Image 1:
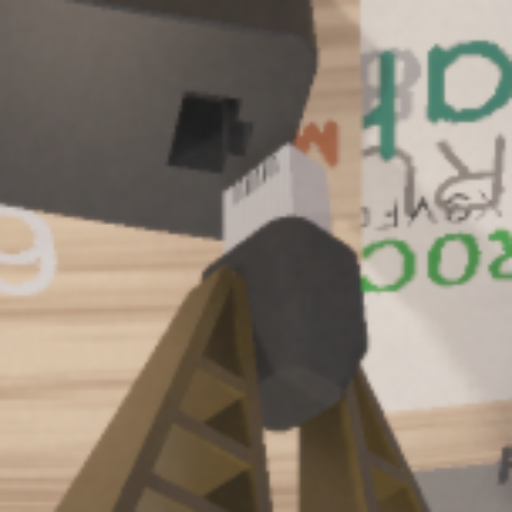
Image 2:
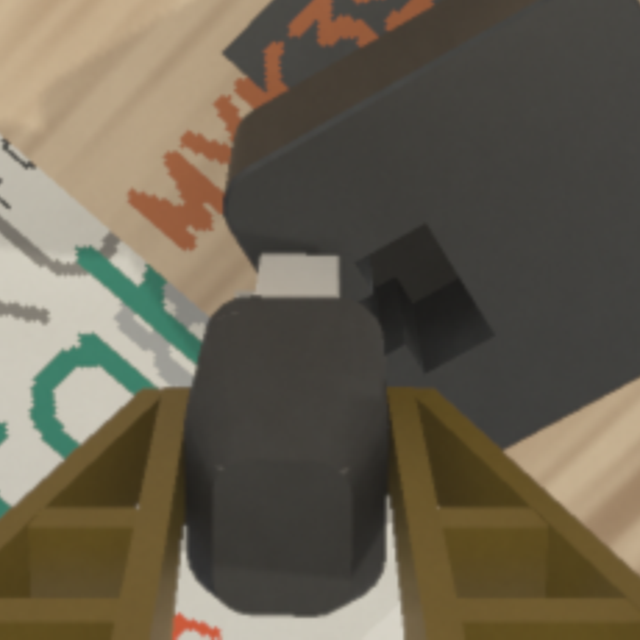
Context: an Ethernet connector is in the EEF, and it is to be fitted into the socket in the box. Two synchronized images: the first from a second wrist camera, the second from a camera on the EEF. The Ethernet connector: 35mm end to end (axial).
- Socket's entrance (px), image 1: (203,133)
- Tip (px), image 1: (274,180)
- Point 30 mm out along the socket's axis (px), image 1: (202,311)
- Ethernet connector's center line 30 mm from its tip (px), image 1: (284,367)
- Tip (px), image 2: (299,318)
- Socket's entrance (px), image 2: (425,299)
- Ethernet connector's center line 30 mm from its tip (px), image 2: (285,500)
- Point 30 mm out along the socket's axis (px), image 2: (460,486)
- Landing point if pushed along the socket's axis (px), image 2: (300,311)
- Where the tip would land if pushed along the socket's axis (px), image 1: (273,172)
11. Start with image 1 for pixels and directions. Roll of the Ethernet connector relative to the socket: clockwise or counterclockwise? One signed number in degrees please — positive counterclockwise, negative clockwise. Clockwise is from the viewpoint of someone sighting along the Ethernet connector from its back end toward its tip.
-31
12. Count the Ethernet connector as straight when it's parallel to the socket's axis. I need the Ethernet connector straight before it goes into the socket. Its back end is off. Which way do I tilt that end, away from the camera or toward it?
Toward the camera.
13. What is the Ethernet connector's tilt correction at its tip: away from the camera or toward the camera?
The tip needs 2° away from the camera.
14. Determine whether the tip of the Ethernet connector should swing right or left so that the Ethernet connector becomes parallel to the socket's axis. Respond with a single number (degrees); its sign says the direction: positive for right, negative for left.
0
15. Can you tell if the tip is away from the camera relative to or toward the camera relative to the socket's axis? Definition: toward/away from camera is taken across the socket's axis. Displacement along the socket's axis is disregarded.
Away
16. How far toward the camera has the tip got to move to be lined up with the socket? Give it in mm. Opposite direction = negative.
7
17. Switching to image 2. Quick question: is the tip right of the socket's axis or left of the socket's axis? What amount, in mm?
Left, 11 mm
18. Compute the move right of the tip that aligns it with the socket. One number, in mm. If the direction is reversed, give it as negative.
11
